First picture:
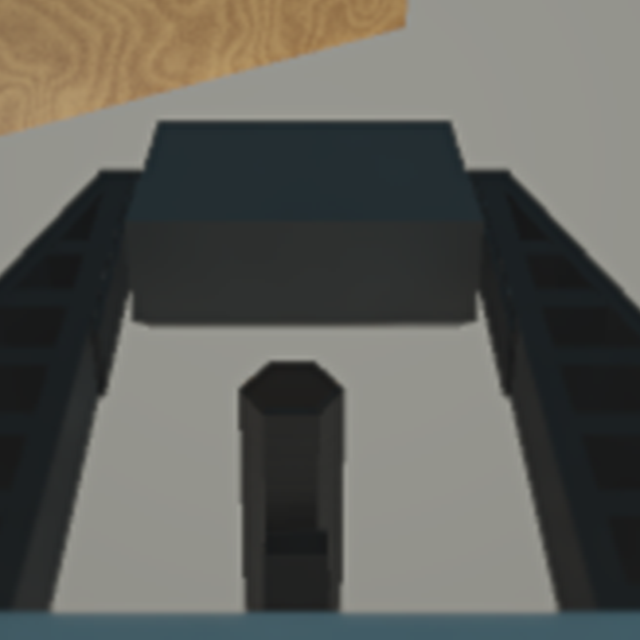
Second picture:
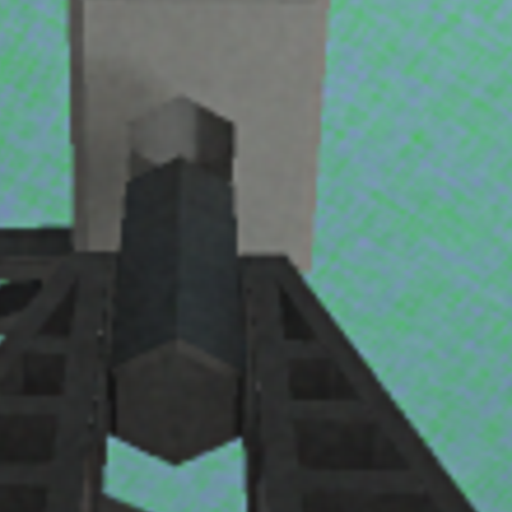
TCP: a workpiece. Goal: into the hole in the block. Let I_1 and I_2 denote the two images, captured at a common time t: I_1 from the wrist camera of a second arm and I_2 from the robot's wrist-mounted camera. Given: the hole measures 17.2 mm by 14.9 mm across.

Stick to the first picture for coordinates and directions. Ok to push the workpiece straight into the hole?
Yes. It's lined up and straight, so slide it straight in.
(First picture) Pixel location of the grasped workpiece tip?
(291, 383)
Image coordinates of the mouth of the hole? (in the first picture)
(291, 279)
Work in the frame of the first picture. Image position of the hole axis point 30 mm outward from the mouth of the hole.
(292, 453)
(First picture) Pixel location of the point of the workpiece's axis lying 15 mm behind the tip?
(292, 466)
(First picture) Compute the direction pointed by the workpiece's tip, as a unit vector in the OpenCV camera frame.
[0.00, -0.92, -0.39]
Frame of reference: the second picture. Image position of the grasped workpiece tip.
(179, 208)
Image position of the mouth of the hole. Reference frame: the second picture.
(180, 151)
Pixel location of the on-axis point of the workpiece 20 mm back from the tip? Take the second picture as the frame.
(178, 287)
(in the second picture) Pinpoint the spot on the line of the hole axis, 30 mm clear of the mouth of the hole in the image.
(178, 256)
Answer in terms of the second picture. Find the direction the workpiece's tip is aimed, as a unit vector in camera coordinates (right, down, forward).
[0.02, -0.47, 0.88]
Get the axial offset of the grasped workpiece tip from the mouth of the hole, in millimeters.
17
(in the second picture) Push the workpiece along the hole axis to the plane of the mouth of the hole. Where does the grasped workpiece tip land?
(180, 151)
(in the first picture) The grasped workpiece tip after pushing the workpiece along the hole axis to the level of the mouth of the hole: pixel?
(291, 279)
